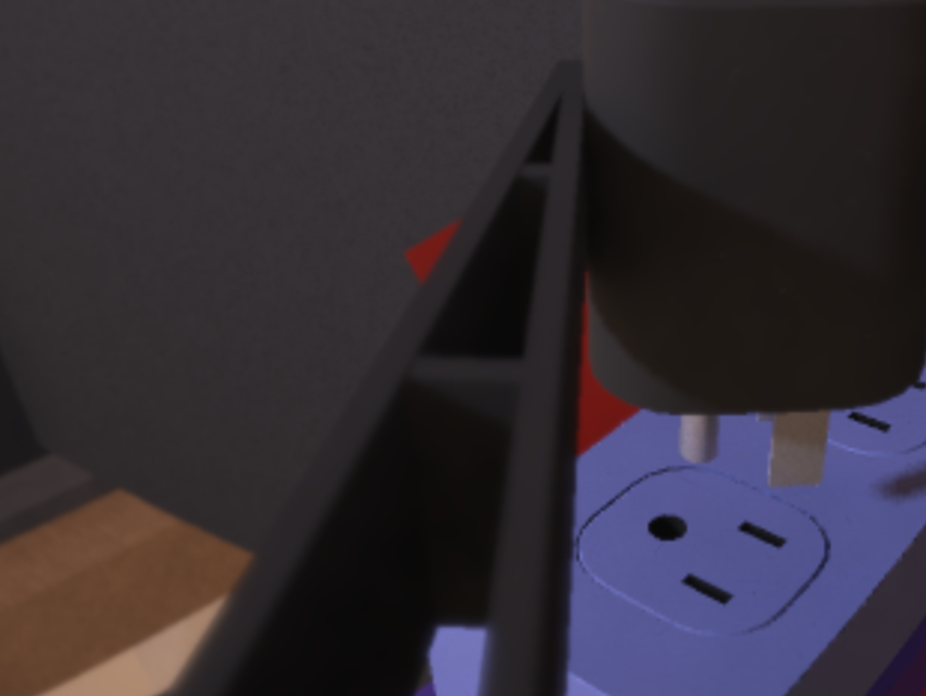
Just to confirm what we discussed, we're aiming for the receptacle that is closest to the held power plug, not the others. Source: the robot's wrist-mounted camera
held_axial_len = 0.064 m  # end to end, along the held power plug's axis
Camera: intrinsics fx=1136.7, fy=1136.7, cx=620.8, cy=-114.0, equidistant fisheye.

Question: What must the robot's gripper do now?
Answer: Turn the held power plug 39° clockwise, as seen from its rear end. Move the held power plug 4.7 mm to the left. Then slide it straight in.
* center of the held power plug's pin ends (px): [746, 452]
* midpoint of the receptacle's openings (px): [703, 545]
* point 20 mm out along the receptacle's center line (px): [709, 435]
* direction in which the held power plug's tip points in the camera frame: [0.00, 0.98, 0.22]
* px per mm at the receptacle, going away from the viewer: 5.2
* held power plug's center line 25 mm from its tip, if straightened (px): [758, 287]
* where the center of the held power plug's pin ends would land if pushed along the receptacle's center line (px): [738, 547]
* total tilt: 0°
